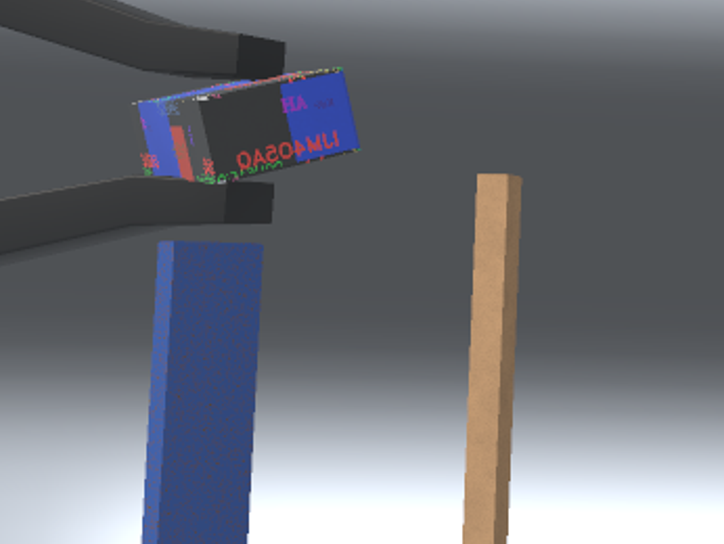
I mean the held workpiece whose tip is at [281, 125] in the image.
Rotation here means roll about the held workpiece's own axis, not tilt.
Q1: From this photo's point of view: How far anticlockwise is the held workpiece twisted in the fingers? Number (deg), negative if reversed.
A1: 17
